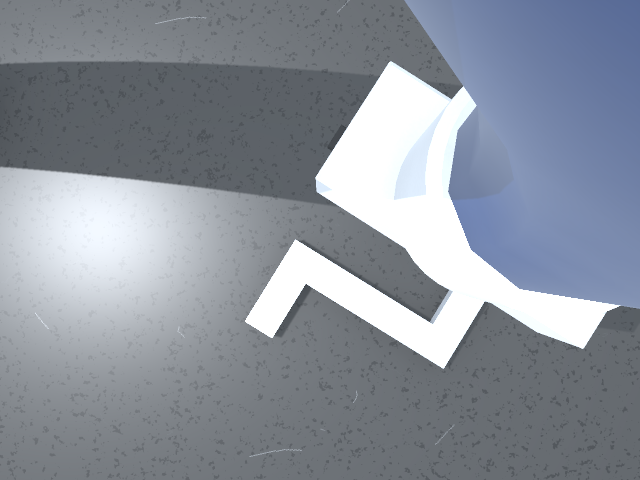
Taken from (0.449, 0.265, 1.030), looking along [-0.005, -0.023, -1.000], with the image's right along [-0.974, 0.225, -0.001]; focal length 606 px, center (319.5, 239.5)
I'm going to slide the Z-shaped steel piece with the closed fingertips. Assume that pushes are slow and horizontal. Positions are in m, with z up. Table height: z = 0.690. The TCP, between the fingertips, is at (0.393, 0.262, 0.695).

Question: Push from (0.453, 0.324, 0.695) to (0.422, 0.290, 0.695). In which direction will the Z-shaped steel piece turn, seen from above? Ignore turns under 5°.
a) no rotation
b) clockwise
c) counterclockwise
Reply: a
